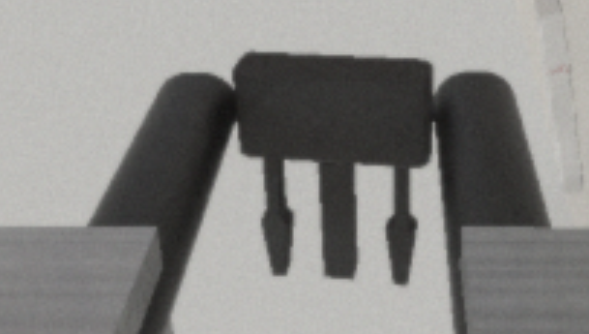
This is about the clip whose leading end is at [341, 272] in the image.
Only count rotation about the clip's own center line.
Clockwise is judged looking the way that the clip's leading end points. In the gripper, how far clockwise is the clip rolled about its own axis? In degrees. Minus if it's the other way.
7

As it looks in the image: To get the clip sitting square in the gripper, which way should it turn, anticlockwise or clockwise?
Anticlockwise

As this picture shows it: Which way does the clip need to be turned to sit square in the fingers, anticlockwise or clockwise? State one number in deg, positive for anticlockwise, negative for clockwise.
7

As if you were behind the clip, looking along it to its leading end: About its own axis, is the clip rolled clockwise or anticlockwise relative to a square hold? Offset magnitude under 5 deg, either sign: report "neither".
Clockwise
